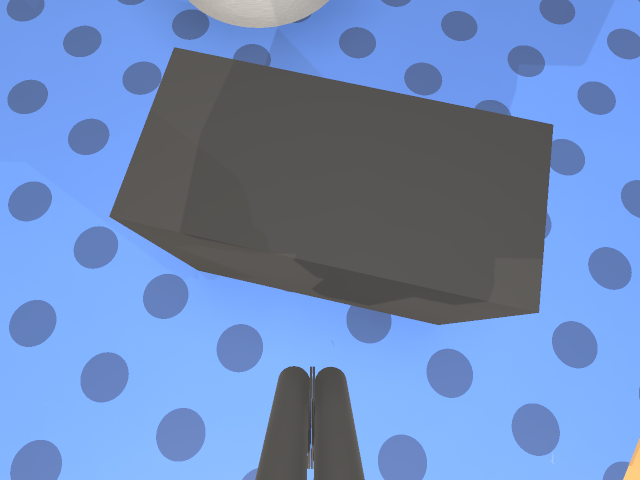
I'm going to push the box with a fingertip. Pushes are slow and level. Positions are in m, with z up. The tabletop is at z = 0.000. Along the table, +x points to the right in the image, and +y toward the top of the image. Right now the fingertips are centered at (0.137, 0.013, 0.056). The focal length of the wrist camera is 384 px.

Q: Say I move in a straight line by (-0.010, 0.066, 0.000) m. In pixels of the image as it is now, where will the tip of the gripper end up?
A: (289, 228)

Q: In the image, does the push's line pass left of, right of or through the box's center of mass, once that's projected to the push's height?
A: Left of it

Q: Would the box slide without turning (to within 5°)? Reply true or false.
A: false
